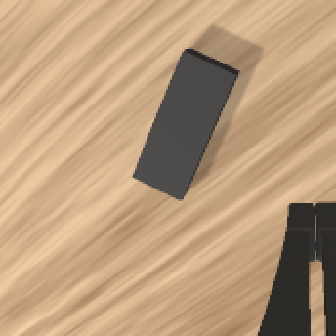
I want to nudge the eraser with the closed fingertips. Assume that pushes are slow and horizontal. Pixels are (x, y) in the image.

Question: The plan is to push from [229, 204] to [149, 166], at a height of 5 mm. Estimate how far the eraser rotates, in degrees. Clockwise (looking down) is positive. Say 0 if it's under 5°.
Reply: 38
